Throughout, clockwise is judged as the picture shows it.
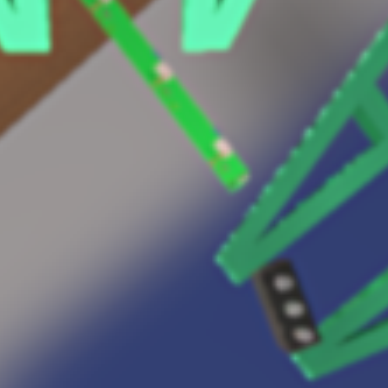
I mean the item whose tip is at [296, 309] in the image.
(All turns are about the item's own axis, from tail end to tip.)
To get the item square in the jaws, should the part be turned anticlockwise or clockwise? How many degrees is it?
anticlockwise, 16°
